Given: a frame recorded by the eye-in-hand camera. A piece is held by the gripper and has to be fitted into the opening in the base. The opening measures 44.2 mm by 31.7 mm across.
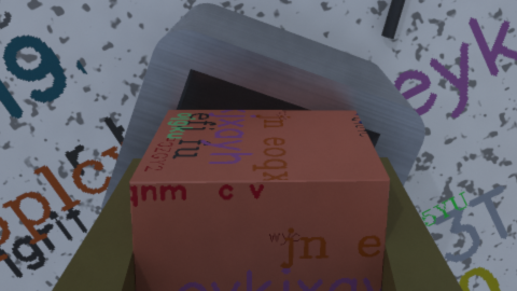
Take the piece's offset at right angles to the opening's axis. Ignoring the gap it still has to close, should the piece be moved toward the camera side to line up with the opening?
Yes
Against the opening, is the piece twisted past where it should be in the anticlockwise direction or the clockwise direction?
anticlockwise
